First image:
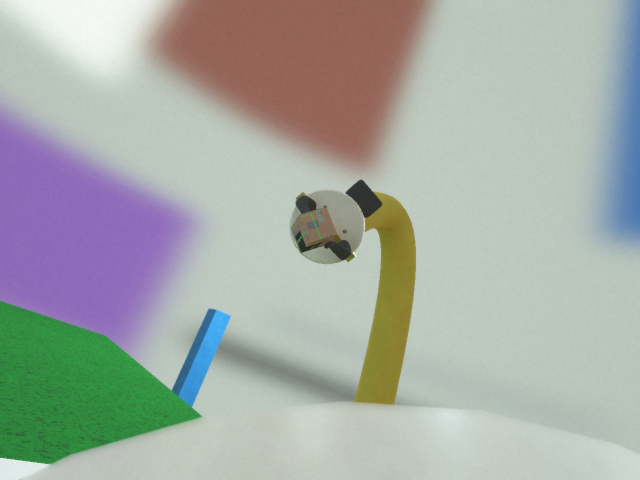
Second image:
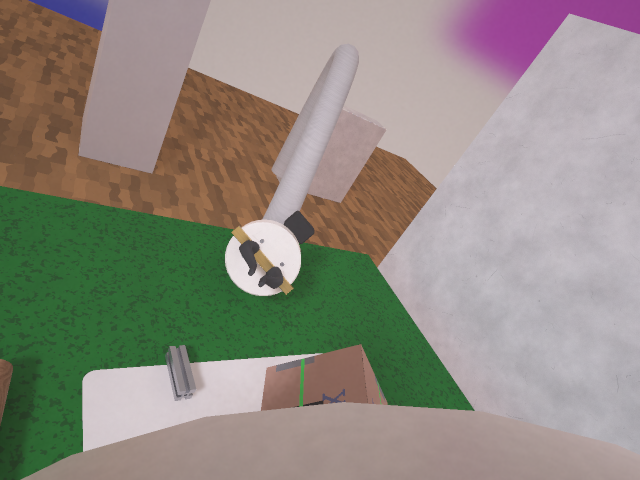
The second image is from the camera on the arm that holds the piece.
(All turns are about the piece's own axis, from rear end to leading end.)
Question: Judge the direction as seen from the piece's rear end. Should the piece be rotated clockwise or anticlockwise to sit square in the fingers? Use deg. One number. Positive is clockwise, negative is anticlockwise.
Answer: +19
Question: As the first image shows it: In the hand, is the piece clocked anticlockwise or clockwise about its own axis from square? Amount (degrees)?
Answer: clockwise, 19°
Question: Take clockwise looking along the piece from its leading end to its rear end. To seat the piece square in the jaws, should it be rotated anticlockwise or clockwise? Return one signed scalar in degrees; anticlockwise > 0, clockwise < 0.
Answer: +19
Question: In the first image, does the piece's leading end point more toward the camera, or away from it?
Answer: toward
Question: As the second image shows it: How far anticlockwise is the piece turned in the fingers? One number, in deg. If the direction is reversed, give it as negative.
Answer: +19
